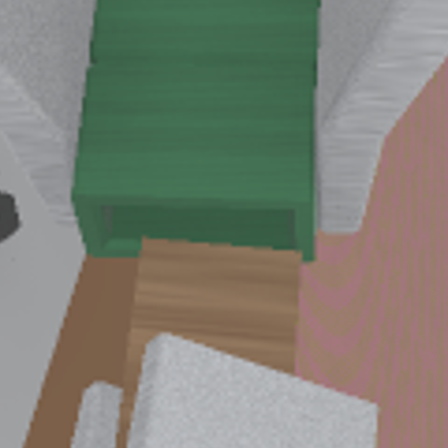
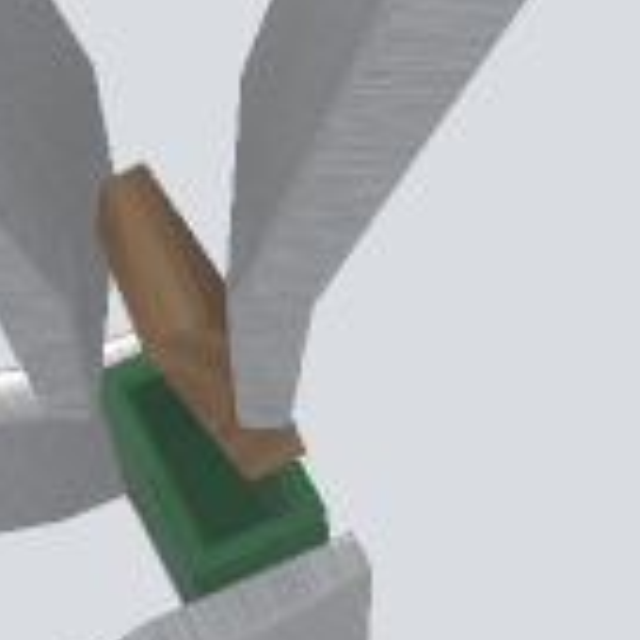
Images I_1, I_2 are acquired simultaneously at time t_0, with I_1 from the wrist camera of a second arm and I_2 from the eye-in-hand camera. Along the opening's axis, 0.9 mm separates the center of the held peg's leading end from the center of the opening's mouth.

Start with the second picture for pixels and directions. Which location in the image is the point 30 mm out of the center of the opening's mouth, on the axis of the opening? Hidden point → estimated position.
(166, 250)

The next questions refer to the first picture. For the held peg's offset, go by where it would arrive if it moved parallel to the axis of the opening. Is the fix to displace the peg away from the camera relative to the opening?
No

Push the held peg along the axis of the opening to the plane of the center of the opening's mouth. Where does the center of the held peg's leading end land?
(221, 254)

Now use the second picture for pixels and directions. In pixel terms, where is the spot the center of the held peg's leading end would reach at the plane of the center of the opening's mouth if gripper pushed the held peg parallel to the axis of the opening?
(248, 400)

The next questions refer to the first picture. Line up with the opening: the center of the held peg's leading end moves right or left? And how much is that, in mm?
left, 2.6 mm

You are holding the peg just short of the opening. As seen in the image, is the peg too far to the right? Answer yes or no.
Yes

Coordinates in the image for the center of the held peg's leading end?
(220, 263)

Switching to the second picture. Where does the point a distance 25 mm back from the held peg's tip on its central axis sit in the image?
(153, 268)

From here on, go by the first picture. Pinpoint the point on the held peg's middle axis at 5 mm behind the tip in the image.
(216, 304)

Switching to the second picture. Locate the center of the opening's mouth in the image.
(207, 443)

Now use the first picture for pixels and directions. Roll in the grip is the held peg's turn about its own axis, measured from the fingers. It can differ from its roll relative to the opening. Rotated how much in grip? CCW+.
+24°

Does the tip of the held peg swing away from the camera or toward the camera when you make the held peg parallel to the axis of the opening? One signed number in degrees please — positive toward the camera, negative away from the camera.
13

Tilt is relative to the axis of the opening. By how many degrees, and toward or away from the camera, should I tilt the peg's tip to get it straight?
13 degrees, toward the camera.

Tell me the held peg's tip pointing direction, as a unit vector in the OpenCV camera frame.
[0.01, -0.76, 0.65]

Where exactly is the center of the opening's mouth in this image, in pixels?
(195, 230)

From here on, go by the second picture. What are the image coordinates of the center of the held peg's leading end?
(247, 395)

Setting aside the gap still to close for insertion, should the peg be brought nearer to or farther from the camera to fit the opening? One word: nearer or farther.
nearer

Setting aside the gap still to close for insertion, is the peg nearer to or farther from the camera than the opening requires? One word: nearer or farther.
farther
